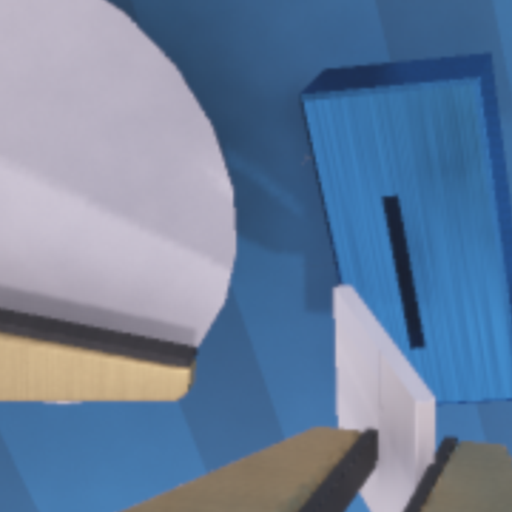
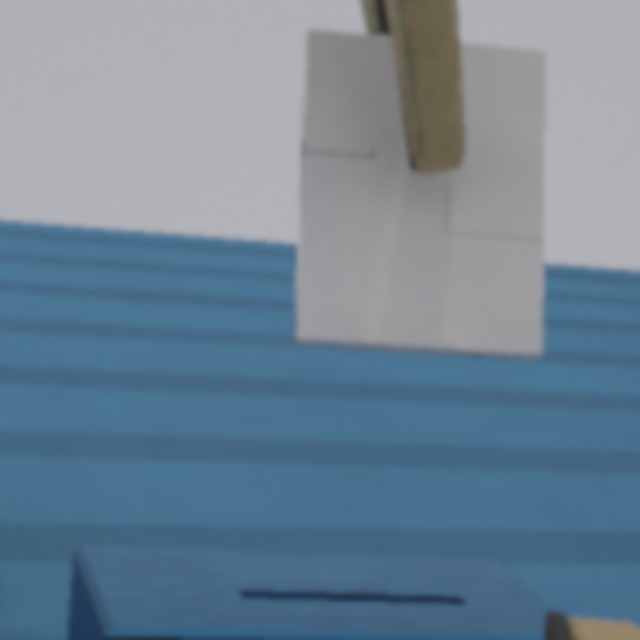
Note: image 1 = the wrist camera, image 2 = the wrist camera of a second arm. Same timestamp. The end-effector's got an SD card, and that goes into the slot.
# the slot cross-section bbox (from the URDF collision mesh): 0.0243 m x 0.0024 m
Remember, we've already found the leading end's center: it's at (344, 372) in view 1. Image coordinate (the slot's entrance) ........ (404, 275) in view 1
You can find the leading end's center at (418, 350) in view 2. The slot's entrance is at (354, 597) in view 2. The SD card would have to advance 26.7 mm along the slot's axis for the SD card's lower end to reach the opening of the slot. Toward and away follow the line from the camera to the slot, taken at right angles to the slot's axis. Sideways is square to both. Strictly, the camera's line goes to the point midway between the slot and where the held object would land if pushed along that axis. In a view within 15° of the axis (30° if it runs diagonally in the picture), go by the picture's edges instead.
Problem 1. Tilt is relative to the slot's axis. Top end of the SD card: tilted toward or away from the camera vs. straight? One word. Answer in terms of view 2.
away
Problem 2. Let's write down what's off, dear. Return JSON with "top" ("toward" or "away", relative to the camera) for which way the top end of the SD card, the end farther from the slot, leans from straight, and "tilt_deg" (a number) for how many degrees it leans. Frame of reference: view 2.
{"top": "away", "tilt_deg": 28}
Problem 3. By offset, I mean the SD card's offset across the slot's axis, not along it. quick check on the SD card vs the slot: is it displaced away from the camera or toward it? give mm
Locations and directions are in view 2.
toward the camera, 2.5 mm
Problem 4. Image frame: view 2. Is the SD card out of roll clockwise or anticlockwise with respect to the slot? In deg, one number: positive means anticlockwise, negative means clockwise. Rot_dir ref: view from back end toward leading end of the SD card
-10
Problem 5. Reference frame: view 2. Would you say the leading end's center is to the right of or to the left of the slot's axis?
Right
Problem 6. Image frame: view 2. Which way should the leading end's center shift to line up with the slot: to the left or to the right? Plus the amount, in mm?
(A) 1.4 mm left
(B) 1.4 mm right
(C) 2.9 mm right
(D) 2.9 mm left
D
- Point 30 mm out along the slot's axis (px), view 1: (361, 369)
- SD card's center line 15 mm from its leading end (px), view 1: (378, 426)
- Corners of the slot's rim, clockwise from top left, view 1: (381, 196), (398, 195), (426, 348), (410, 349)
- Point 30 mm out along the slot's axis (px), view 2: (394, 309)
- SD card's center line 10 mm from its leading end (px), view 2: (420, 252)
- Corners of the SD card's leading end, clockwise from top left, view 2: (296, 338), (542, 356), (536, 362), (294, 345)
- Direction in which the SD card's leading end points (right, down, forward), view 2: [-0.04, 0.98, -0.17]
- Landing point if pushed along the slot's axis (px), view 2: (380, 609)
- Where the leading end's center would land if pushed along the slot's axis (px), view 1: (384, 288)
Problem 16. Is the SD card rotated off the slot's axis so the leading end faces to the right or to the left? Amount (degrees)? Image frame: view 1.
25 deg left
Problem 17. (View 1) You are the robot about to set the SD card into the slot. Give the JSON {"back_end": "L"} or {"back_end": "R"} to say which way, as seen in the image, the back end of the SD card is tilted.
{"back_end": "R"}
